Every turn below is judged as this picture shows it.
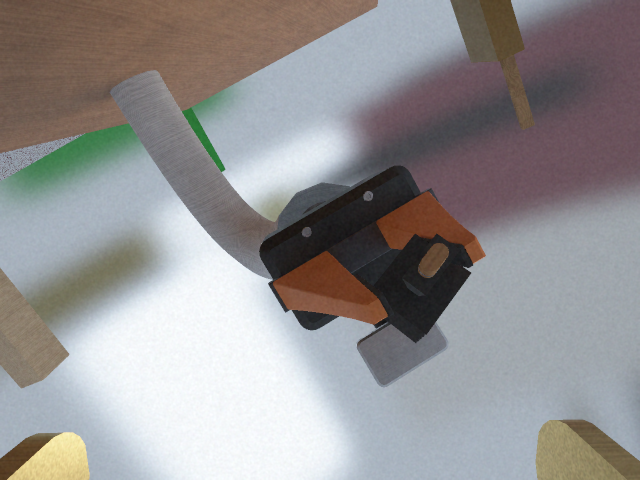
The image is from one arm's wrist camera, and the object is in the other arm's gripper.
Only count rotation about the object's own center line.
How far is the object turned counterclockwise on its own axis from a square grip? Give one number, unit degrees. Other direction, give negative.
21

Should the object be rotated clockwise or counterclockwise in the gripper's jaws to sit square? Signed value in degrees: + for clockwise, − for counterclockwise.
21
